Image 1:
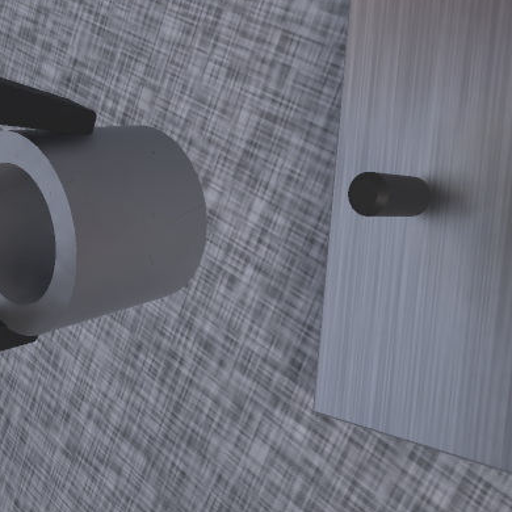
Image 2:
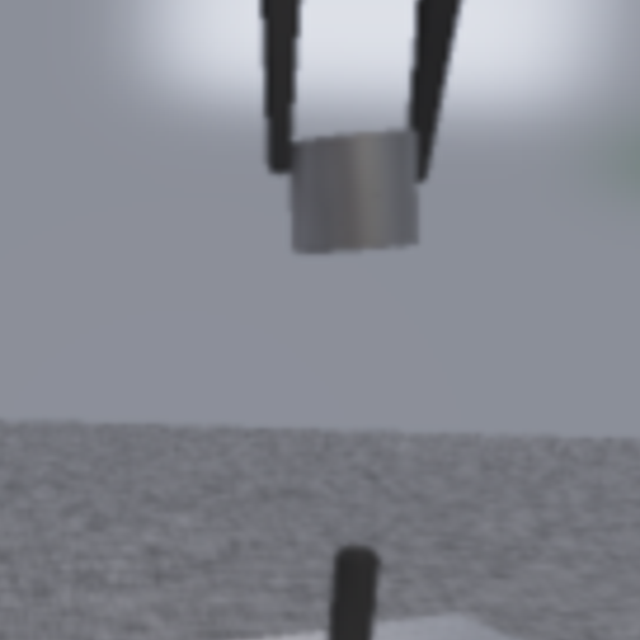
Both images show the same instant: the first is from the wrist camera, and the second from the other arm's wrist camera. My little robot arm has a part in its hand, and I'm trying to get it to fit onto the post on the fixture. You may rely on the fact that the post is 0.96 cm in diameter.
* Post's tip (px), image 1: (364, 193)
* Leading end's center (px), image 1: (144, 212)
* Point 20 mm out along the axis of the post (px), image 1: (315, 191)
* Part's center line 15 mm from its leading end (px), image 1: (57, 227)
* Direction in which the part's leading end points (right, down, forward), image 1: [0.63, -0.14, 0.76]
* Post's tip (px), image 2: (358, 548)
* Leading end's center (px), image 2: (355, 249)
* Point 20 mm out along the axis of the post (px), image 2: (366, 454)
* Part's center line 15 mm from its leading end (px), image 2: (351, 171)
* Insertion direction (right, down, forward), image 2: [-0.05, 0.98, 0.21]
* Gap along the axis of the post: 61.3 mm
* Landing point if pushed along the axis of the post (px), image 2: (330, 545)
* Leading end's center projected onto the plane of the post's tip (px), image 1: (347, 213)

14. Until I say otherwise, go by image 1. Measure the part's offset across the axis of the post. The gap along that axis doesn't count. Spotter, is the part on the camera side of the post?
No

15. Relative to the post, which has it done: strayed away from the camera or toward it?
away

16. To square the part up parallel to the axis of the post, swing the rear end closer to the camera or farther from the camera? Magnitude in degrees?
3.1° closer

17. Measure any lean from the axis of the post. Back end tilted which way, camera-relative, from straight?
Away from the camera.

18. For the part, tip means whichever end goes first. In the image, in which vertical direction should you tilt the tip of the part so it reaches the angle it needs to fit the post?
Down

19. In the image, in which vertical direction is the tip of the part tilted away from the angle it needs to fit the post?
Up

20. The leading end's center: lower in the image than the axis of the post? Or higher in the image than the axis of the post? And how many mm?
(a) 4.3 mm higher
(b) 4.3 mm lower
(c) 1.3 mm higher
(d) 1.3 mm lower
b

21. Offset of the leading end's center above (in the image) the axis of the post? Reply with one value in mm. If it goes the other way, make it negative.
-4.3

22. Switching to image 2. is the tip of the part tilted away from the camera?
yes

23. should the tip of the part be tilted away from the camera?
no

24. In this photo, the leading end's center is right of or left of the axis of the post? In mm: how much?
5.8 mm left

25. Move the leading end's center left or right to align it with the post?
Right
